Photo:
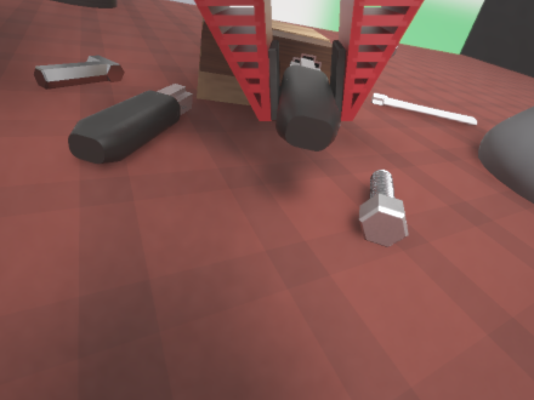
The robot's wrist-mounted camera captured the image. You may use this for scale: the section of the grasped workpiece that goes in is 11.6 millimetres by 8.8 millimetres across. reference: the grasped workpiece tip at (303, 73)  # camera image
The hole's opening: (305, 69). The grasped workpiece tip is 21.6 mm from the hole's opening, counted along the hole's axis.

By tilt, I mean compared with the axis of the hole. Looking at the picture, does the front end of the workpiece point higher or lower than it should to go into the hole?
lower

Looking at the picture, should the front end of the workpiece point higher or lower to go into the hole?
higher

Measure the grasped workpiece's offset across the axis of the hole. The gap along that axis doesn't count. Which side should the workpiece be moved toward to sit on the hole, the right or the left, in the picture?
right

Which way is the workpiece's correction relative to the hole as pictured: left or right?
Right

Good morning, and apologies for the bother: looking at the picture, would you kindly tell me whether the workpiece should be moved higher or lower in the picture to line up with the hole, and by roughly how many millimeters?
Lower, by 4.6 mm

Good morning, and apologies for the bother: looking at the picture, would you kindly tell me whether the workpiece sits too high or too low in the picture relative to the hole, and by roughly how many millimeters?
Too high, by 4.6 mm
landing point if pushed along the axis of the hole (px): (292, 59)

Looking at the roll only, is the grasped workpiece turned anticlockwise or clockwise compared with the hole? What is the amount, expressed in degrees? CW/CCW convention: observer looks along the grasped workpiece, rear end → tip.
clockwise, 2°

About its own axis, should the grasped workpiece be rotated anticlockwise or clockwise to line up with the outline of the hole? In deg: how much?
anticlockwise, 2°
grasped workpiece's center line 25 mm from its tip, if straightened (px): (321, 95)
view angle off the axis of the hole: 21°

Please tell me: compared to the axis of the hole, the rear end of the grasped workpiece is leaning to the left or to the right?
left

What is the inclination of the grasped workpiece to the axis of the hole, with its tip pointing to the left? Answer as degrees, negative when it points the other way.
-12
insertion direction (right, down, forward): [-0.21, -0.52, 0.83]
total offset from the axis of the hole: 7.8 mm
